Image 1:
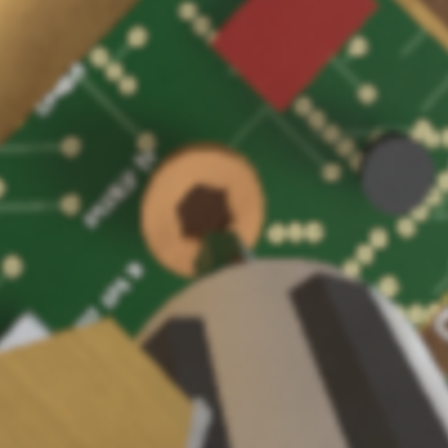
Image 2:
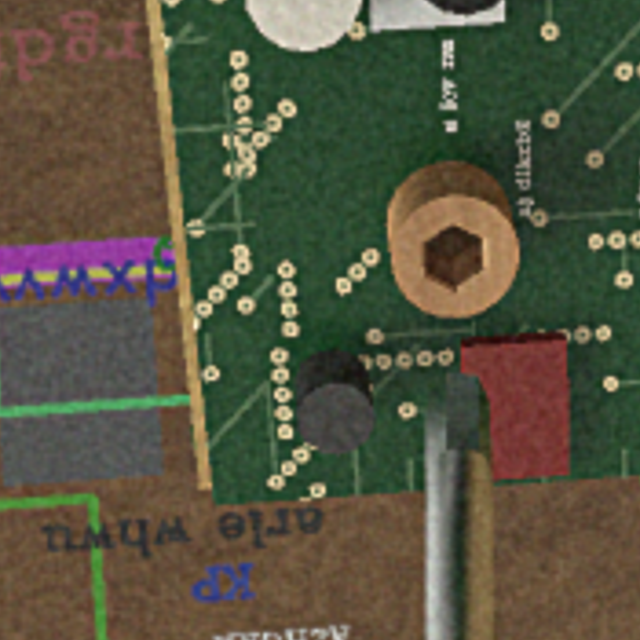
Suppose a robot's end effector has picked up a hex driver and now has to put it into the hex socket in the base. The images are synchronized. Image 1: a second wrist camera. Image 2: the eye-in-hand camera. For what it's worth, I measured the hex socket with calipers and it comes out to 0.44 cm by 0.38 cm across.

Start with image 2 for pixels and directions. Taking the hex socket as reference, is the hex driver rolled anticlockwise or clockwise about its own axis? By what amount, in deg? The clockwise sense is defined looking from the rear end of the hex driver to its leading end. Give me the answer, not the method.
20° anticlockwise
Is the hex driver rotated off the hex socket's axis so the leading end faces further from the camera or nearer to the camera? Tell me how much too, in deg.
0°
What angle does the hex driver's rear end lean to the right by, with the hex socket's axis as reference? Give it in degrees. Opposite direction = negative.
-4
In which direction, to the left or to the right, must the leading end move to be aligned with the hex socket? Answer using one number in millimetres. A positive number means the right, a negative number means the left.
1.3
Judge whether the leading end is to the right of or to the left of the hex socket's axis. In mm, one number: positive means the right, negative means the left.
-1.3
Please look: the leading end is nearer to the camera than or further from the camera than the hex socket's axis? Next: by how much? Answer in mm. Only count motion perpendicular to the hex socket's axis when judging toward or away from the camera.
0.6 mm further
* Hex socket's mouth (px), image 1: (202, 213)
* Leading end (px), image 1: (222, 257)
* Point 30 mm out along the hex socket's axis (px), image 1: (197, 283)
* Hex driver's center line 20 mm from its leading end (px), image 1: (242, 329)
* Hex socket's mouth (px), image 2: (455, 257)
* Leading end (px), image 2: (458, 396)
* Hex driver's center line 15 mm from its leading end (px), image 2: (459, 521)
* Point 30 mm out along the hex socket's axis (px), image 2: (495, 477)
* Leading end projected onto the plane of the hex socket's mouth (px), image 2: (437, 269)
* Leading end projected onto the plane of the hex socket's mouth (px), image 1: (222, 217)
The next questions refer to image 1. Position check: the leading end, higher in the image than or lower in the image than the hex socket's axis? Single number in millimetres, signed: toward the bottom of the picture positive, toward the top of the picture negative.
0.3
